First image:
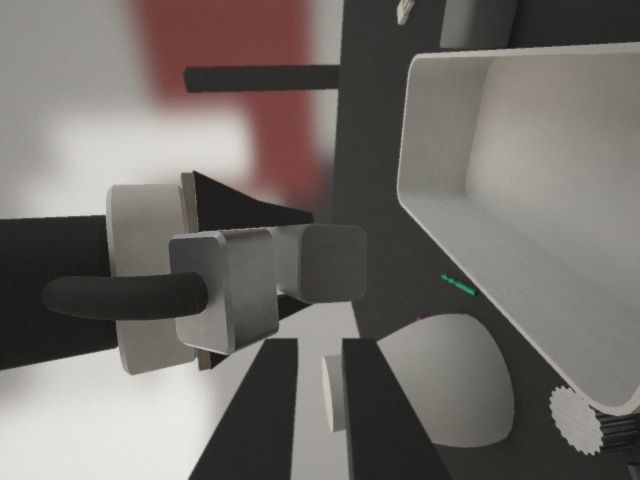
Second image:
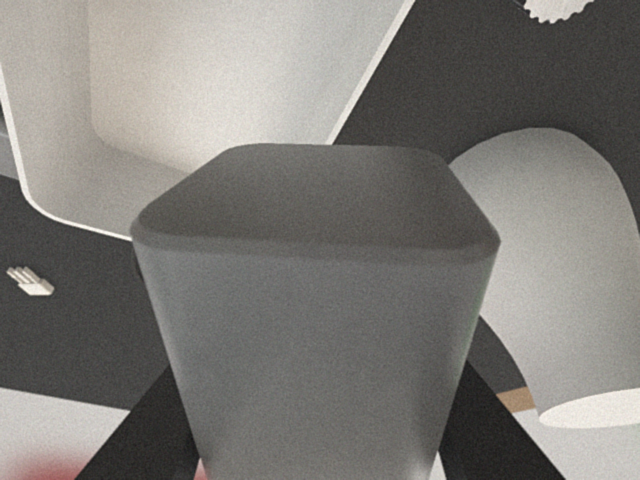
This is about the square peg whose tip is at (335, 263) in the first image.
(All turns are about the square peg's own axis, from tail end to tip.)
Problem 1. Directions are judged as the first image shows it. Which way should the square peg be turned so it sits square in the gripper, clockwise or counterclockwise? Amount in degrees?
6° counterclockwise

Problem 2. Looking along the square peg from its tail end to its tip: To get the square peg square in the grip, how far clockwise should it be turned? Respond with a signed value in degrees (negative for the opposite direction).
6
